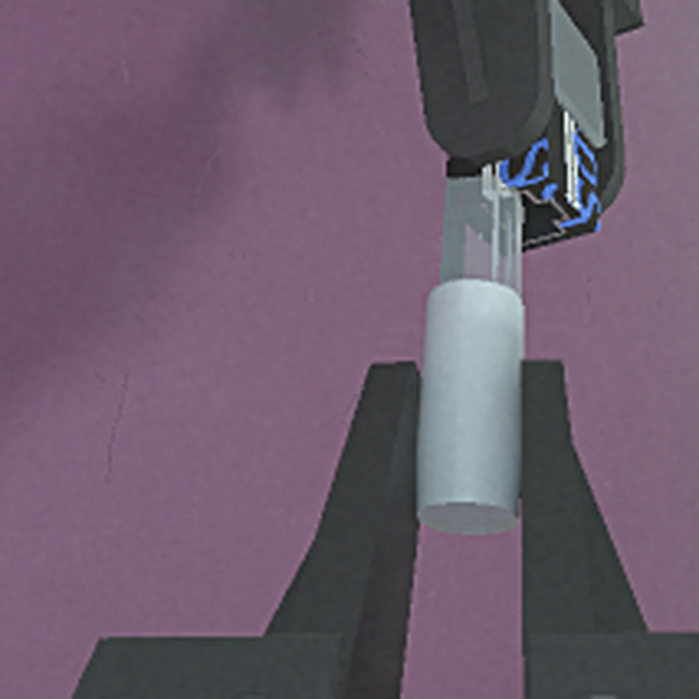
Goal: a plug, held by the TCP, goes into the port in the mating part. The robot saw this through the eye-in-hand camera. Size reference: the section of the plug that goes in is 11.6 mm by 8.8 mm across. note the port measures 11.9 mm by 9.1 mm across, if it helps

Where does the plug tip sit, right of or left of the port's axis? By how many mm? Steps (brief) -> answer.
Leading end at (479, 198), port at (524, 218)
Gap along the axis ≈ 4.4 mm
Pushed straight in, it lands at (480, 172)
Its miss has a component of 43.7 px left
Scale that way ≈ 6.9 px/mm
Offset = 43.7 / 6.9 = 6.3 mm
Answer: left, 6.3 mm

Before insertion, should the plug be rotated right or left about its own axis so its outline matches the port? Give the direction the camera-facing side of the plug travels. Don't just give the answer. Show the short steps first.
Across its leading end, its midline runs from (448, 201) to (511, 195)
Matched to the port, that would run from (452, 206) to (508, 191)
So it's rolled about 17° right
Answer: left

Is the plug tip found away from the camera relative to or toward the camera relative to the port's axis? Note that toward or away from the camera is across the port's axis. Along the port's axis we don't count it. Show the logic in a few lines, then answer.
Leading end at (479, 198), port at (524, 218)
Gap along the axis ≈ 4.4 mm
Pushed straight in, it lands at (480, 172)
Its miss has a component of 46.4 px toward the camera
Scale that way ≈ 3.89 px/mm
Offset = 46.4 / 3.89 = 11.9 mm
Answer: toward

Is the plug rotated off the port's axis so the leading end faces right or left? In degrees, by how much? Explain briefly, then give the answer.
Leading end at (479, 198)
30 mm back along its center line: (471, 424)
If it were straight, that would be at (474, 421)
The difference has a component of 3.4 px left
At about 8.7 px/mm, that's 3.4 / 8.7 = 0.4 mm
Its tail end leans asin(0.4 / 30) = 1° that way, so its leading end points right
Answer: right, 1 degree

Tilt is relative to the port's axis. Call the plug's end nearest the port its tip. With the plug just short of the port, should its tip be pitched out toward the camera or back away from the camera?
Back away from the camera
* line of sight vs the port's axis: 58 degrees
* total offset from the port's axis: 13.5 mm
